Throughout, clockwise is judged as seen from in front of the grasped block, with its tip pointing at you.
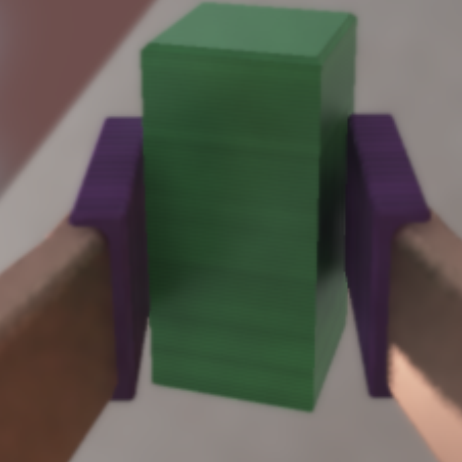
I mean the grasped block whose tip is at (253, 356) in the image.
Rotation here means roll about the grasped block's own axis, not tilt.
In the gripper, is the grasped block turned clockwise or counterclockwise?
Counterclockwise
